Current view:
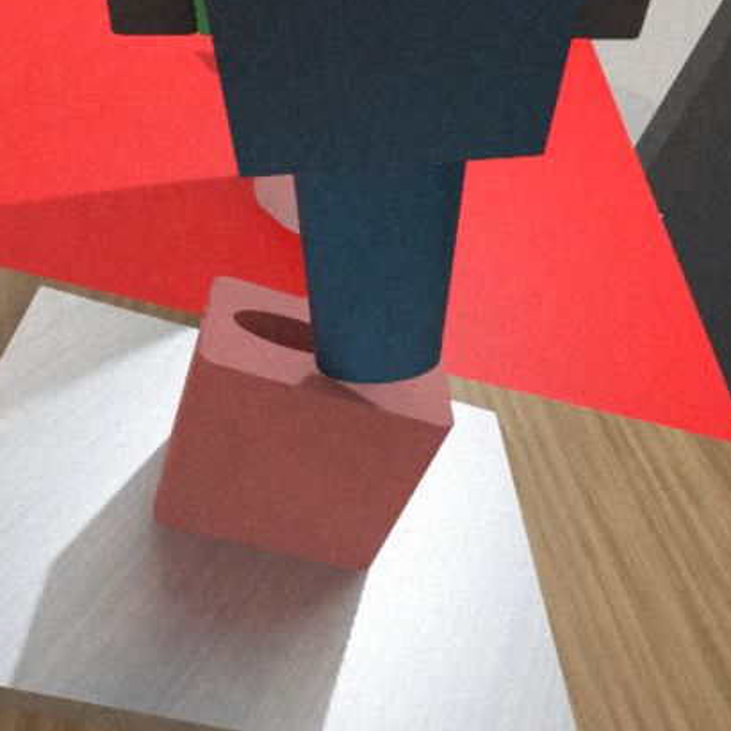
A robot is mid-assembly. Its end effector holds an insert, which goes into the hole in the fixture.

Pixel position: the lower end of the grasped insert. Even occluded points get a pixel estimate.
(377, 362)
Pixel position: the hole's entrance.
(291, 332)
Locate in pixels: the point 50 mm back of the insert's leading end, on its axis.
(379, 183)
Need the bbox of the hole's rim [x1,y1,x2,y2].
[233, 310, 346, 355]
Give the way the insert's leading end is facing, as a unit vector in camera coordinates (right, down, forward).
[0.08, 0.46, 0.88]
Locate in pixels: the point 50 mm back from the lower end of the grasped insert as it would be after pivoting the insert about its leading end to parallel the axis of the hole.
(486, 132)
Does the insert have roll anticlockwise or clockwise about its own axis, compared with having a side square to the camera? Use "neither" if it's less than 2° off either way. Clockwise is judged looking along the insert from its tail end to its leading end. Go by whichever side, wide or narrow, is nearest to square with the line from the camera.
anticlockwise
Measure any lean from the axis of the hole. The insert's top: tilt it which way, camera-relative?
Away from the camera.
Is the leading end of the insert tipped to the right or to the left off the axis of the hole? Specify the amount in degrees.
right, 15°
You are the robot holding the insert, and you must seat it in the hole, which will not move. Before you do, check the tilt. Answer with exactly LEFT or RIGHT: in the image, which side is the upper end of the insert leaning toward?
LEFT
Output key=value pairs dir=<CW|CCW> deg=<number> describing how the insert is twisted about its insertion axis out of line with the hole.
dir=CCW deg=5
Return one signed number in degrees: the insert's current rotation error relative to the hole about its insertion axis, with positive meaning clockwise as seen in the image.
-5
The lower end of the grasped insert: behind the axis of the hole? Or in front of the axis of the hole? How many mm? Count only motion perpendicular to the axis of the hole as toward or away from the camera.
in front, 7.1 mm
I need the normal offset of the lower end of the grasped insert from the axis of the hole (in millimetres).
20.9 mm
